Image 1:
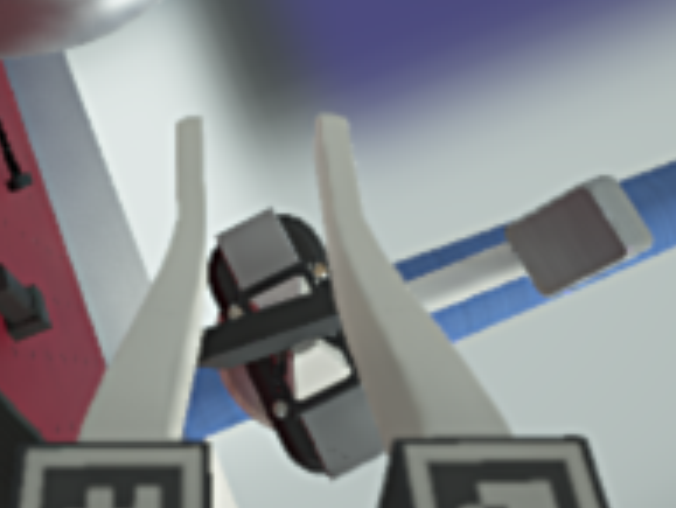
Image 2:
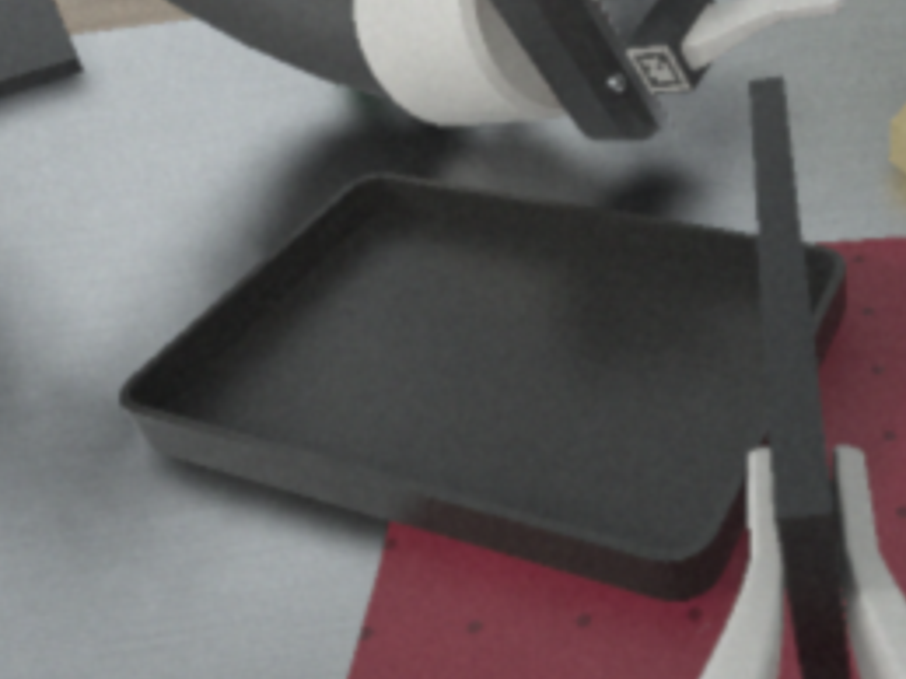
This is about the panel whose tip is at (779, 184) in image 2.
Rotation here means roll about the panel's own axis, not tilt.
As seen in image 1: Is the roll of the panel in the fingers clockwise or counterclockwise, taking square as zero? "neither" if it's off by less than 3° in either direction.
clockwise

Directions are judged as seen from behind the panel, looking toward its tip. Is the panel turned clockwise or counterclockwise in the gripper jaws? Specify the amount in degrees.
7° counterclockwise

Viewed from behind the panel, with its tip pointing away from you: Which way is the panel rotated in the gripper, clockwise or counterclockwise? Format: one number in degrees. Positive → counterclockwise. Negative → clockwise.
7

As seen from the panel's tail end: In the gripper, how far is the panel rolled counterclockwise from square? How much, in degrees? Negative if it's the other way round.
7
